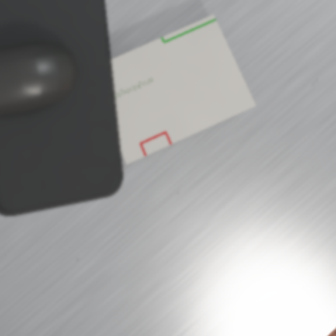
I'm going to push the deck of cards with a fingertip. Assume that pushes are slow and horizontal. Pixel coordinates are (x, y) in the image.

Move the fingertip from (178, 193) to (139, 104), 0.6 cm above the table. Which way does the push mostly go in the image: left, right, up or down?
up

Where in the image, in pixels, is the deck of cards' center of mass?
(169, 87)

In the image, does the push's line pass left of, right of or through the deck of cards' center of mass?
Left of it

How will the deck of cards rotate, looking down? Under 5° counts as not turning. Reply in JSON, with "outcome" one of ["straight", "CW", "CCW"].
{"outcome": "CW"}
